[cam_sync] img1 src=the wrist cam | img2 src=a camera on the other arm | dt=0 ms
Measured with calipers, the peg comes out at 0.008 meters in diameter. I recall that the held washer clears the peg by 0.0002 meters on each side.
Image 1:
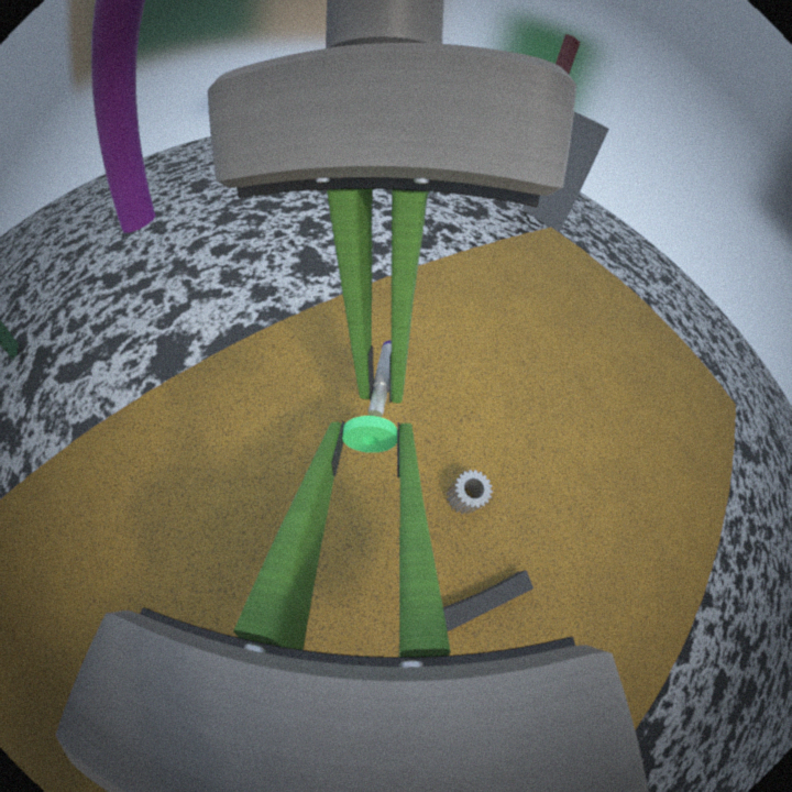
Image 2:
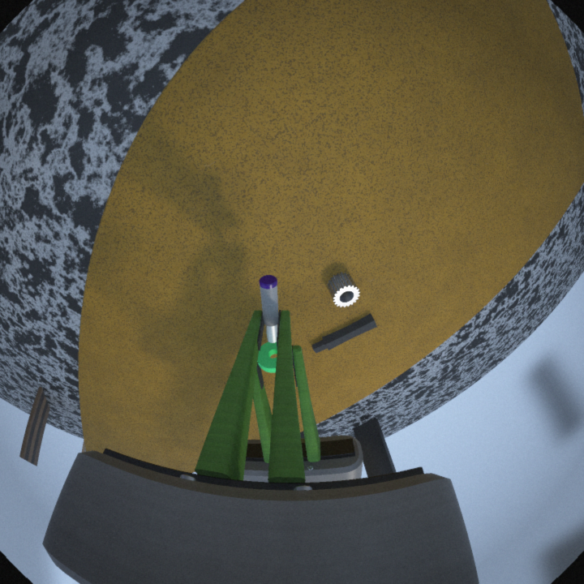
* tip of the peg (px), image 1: [375, 414]
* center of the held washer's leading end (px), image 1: [370, 430]
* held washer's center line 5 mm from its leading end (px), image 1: [370, 438]
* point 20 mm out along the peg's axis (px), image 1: [367, 446]
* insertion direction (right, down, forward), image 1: [0.15, -0.79, 0.59]
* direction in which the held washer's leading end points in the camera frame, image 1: [0.01, -0.80, 0.60]
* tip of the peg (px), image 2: [272, 338]
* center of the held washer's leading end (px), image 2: [273, 353]
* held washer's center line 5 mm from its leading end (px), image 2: [274, 357]
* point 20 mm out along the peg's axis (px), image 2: [274, 355]
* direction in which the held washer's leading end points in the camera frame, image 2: [-0.14, -0.78, -0.61]
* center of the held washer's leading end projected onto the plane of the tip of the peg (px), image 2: [272, 342]
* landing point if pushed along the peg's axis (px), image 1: [375, 410]

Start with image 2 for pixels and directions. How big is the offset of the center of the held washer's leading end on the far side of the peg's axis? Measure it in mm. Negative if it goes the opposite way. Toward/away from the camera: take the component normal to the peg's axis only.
-4

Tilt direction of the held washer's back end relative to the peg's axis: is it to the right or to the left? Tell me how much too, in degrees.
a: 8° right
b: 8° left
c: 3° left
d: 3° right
a

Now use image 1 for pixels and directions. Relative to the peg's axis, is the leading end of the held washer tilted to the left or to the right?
left

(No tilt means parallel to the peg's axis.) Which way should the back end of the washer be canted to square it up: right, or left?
It should be canted left.
